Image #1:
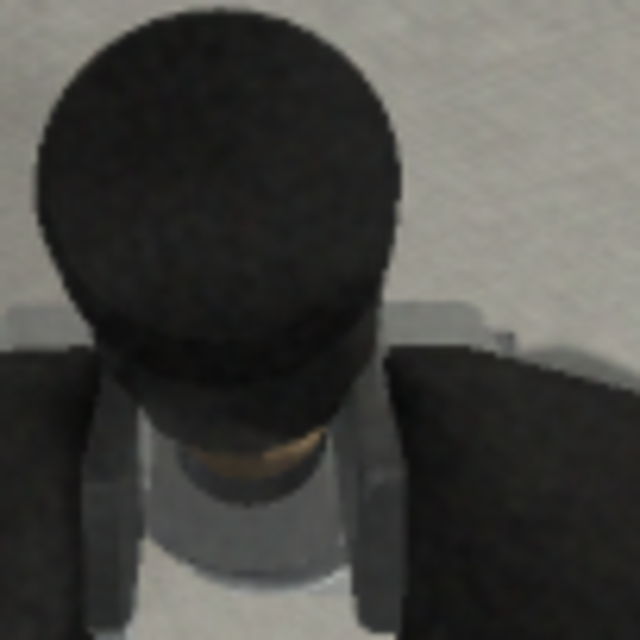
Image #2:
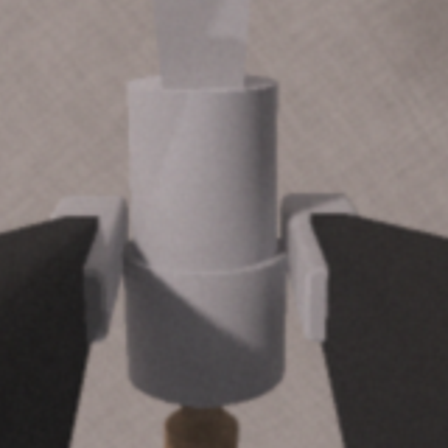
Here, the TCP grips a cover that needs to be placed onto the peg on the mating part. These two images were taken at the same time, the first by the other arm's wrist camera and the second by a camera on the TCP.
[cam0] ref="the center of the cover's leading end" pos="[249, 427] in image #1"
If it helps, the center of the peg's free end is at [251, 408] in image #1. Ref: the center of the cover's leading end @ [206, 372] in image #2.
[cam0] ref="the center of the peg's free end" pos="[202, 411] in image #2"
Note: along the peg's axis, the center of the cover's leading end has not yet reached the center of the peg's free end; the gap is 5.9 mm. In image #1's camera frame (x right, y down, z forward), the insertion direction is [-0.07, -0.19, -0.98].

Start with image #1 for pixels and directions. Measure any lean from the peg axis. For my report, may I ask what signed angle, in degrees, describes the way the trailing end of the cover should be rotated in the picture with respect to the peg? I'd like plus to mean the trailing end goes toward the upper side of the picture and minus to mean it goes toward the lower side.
-2°
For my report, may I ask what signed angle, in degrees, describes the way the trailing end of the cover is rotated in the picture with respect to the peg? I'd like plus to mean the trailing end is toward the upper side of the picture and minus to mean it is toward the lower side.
+2°
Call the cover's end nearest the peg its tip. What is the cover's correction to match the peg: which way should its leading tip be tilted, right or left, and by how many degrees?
Right, 2 degrees
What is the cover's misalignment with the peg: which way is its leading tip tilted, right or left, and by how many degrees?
Left, 2 degrees
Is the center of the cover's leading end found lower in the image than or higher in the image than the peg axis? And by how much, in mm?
0 mm
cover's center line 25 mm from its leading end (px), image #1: [271, 474]
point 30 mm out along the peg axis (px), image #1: [261, 481]
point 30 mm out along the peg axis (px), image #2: [210, 189]
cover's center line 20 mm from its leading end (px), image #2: [204, 221]
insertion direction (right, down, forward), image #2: [-0.02, 0.94, 0.33]
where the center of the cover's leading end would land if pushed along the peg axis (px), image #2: [204, 411]
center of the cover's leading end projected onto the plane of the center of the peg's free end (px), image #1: [246, 411]
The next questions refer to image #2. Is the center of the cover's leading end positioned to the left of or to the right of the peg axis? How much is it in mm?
0 mm
